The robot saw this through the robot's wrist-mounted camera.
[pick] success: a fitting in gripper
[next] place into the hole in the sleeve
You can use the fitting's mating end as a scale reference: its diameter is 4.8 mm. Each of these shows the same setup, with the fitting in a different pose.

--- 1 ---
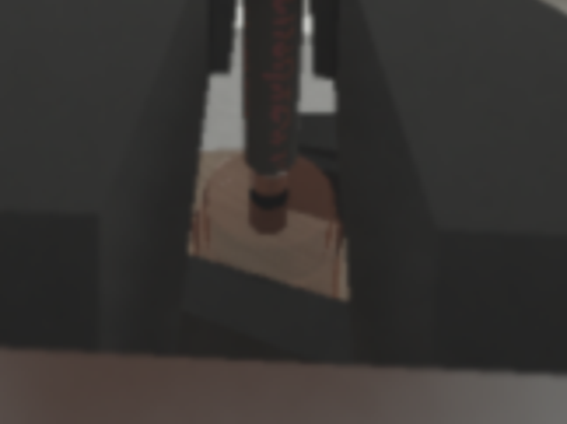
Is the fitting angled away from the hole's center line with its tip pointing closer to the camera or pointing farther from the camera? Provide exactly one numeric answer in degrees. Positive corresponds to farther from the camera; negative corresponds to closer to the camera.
0

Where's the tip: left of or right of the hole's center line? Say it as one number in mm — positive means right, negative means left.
0.0

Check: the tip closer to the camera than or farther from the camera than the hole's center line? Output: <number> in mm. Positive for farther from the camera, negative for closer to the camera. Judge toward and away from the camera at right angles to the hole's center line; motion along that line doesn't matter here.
0.0

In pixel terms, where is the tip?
[268, 182]

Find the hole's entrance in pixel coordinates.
[268, 194]

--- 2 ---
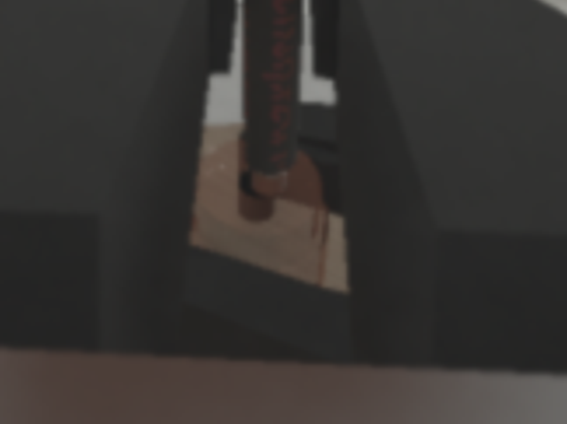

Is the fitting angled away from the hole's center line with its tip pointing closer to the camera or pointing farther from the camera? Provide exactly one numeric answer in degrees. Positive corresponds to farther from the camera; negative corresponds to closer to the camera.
-1

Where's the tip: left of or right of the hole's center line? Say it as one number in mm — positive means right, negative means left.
1.6

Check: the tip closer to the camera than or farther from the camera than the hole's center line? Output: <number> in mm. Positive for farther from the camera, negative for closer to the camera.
-2.1

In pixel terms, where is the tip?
[268, 182]

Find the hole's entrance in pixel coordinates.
[257, 182]

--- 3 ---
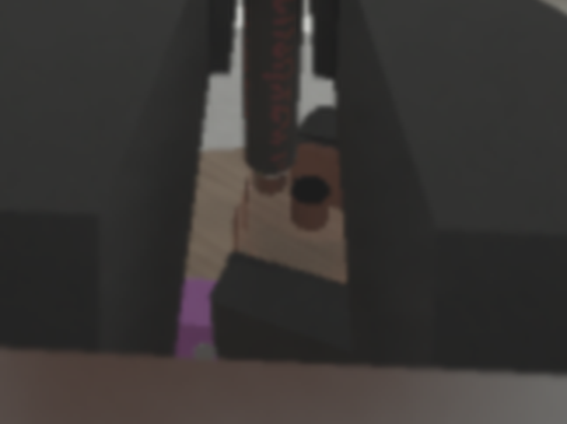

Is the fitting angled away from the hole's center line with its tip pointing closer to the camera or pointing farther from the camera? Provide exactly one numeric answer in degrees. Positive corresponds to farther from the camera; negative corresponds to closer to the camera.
0

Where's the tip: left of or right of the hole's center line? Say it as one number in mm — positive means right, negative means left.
-5.7

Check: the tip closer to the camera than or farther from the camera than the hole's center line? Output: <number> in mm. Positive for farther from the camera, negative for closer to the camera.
0.6

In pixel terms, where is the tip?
[268, 182]

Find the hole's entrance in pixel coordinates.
[310, 189]

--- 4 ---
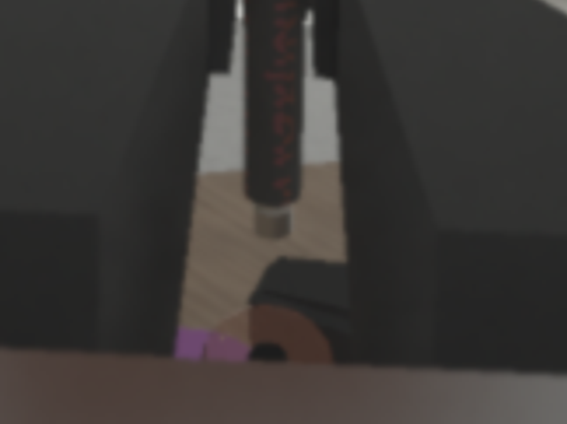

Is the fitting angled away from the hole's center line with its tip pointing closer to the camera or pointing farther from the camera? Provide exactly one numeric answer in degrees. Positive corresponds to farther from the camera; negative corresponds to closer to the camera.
-20

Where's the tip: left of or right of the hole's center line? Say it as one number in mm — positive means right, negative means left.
0.1

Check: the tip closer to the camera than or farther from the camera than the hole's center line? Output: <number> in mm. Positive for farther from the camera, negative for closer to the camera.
-0.1

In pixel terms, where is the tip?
[272, 230]

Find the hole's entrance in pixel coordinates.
[267, 359]
